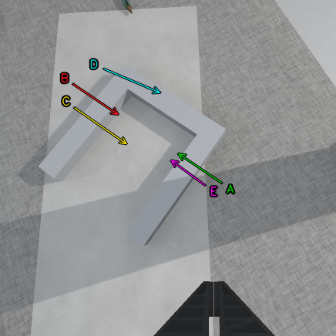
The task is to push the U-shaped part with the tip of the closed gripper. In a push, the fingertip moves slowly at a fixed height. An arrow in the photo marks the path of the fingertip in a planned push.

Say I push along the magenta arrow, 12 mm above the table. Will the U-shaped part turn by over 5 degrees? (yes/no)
no
